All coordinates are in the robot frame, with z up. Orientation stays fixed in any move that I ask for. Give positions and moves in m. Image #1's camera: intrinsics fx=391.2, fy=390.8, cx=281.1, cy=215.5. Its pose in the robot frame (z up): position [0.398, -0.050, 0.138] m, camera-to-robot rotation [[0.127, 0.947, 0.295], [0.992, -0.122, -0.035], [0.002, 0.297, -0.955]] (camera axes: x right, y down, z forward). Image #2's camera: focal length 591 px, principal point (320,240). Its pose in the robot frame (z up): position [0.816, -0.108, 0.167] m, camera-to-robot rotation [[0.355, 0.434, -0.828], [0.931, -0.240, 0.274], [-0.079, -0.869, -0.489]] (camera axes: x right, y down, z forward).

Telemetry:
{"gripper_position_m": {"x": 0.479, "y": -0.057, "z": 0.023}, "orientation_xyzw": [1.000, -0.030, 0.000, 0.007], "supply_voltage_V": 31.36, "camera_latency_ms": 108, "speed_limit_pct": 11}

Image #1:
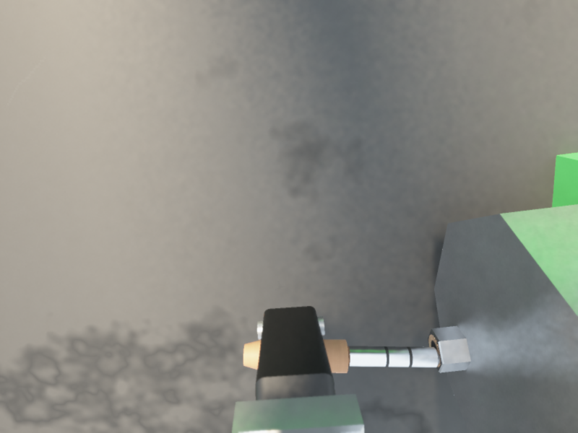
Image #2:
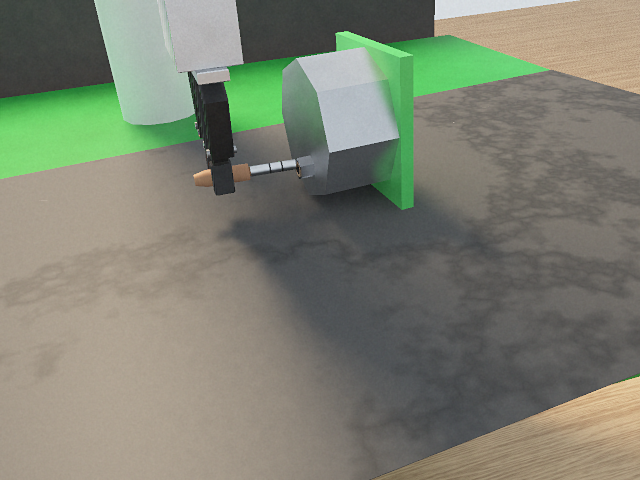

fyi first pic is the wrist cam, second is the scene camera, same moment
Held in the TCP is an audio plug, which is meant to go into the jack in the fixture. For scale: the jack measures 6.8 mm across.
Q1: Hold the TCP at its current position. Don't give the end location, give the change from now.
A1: {"x": 0.000, "y": 0.000, "z": 0.000}
